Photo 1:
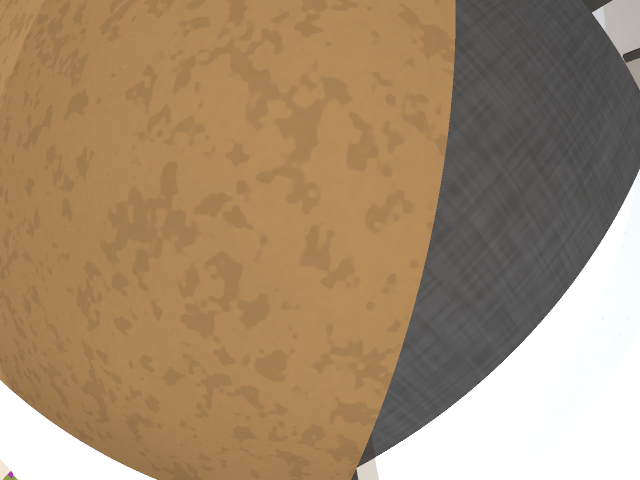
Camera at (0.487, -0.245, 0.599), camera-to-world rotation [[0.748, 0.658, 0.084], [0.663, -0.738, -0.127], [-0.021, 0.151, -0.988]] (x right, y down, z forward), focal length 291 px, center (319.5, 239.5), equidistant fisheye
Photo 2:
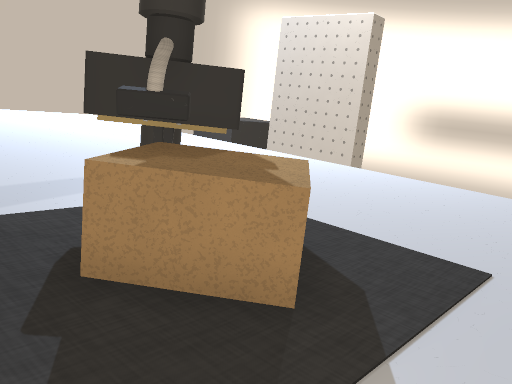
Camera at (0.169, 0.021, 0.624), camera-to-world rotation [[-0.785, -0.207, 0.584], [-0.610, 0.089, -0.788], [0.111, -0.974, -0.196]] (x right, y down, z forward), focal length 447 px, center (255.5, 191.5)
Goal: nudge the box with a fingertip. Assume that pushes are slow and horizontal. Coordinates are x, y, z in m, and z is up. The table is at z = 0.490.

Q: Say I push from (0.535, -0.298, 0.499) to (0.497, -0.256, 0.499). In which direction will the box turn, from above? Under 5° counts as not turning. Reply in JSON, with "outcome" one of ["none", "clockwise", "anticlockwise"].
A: {"outcome": "anticlockwise"}
